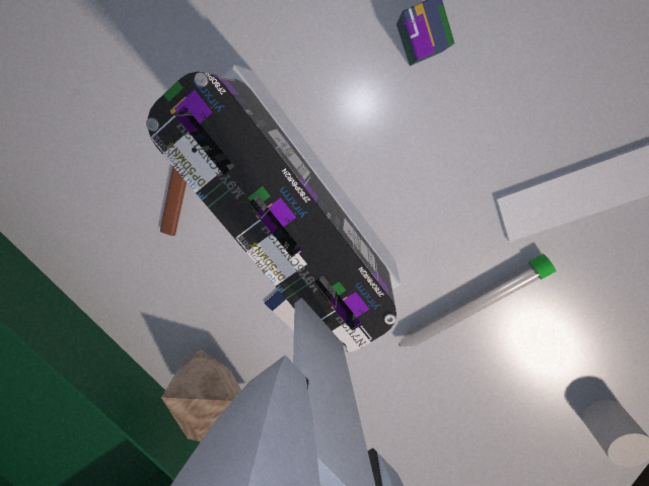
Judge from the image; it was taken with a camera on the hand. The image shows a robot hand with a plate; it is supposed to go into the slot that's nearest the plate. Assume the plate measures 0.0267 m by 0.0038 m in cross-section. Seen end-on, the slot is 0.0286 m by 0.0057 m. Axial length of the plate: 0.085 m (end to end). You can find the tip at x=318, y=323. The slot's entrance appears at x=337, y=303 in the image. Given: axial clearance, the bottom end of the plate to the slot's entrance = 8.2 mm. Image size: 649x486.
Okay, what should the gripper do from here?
Tilt the plate's back end 8° left and 7° away from the camera, pivoting on its tip. Shift the plate 6.8 mm right and 5.9 mm towards the camera. Then push it straight in.

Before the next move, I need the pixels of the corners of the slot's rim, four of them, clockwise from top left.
x=312, y=282, x=323, y=275, x=362, y=324, x=352, y=331

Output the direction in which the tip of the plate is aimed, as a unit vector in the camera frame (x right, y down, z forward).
[-0.07, -0.22, 0.97]

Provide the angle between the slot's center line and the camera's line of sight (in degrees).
28°

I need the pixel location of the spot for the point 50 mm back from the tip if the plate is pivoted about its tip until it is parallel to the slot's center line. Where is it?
x=302, y=409

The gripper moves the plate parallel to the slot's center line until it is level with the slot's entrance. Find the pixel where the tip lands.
x=320, y=313
